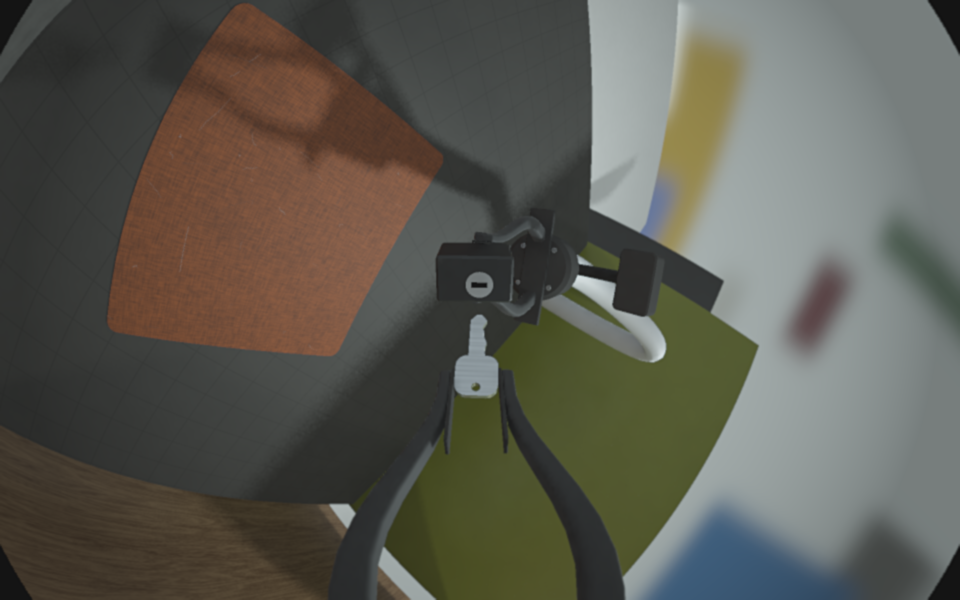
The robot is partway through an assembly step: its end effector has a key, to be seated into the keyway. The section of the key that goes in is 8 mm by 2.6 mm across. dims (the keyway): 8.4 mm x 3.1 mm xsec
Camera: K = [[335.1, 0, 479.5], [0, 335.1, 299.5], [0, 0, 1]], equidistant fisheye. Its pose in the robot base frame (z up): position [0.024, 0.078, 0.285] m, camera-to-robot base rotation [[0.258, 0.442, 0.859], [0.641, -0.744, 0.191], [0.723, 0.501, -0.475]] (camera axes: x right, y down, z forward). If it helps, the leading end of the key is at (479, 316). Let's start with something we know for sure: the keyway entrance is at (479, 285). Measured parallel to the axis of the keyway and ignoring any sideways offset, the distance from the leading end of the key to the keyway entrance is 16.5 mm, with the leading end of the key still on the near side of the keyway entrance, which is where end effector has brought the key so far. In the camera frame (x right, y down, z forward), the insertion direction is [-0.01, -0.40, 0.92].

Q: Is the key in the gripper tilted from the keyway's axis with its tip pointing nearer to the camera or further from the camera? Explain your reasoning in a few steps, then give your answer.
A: If it were straight, the key would be seen about 26° from end-on
It's seen about 57° from end-on
Its rear end leans 57 - 26 = 31° further from the camera, so its tip points nearer to the camera
Answer: Nearer
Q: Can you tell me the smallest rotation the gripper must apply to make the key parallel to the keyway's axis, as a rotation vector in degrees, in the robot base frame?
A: [-10, -18, -23]
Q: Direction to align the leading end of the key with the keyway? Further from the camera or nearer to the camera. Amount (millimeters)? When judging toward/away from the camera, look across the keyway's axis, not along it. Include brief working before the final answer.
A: Tip at (479, 316), keyway at (479, 285)
Gap along the axis ≈ 16.5 mm
Pushed straight in, it lands at (479, 302)
Its miss has a component of 17.6 px further from the camera
Scale that way ≈ 1.78 px/mm
Offset = 17.6 / 1.78 = 9.9 mm
Answer: 9.9 mm nearer
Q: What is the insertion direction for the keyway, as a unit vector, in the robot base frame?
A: [0.61, 0.47, -0.64]
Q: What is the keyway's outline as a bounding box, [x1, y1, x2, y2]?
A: [471, 282, 487, 287]
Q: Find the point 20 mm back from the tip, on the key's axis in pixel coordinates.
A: (477, 354)
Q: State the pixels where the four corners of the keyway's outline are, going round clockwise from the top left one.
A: (471, 282), (487, 282), (487, 287), (471, 287)
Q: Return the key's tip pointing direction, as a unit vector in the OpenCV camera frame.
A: [0.04, -0.81, 0.58]
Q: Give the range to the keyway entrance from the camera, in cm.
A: 17.2 cm
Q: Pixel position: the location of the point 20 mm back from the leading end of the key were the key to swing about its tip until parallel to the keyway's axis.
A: (480, 337)
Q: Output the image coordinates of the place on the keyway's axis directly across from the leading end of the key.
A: (479, 297)
